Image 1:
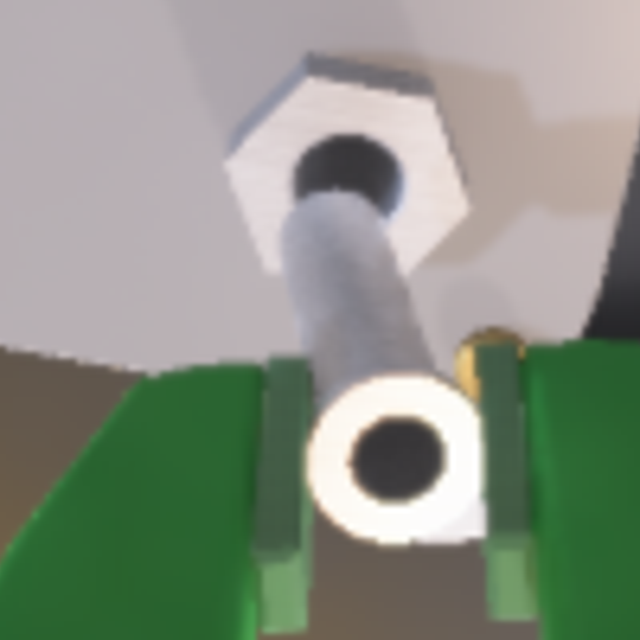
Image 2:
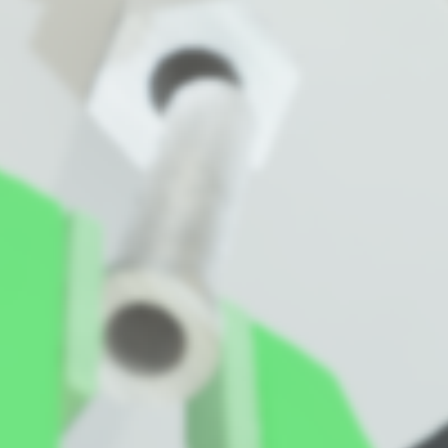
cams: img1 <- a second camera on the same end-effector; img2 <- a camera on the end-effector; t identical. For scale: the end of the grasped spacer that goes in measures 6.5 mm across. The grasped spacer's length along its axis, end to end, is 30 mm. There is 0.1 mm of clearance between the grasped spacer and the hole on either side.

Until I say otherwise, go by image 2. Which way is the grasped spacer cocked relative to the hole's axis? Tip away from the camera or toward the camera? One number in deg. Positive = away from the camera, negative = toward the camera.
1

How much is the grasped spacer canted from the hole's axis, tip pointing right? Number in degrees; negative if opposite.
9

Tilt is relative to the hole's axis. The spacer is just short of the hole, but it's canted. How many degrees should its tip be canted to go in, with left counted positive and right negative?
+9°

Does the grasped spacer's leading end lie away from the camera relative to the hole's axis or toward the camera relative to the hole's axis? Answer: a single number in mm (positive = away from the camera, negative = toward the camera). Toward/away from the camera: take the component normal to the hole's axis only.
-0.2

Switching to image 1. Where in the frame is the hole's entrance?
[347, 186]

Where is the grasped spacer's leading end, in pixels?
[332, 242]

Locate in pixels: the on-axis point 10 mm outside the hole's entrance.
[345, 259]

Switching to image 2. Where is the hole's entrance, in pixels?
[193, 92]

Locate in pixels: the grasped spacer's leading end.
[212, 124]

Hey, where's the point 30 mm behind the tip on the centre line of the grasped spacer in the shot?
[145, 337]

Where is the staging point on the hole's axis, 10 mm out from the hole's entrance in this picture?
[195, 153]

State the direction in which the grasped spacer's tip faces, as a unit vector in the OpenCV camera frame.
[0.15, -0.37, 0.92]

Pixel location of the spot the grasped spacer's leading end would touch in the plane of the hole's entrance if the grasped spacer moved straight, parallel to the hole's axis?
[210, 89]

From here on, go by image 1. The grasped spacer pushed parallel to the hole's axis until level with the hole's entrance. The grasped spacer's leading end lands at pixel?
[334, 200]
